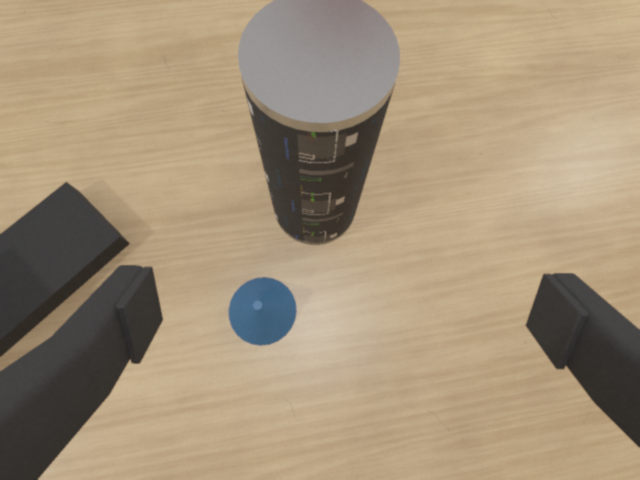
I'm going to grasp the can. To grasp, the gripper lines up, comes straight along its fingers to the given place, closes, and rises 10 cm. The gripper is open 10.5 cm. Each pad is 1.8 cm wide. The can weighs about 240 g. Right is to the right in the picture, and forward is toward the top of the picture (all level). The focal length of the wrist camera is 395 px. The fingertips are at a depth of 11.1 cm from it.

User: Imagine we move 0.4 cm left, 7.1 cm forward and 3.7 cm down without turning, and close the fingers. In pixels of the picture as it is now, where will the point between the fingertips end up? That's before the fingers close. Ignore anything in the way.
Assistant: (326, 143)

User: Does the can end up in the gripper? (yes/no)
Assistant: yes
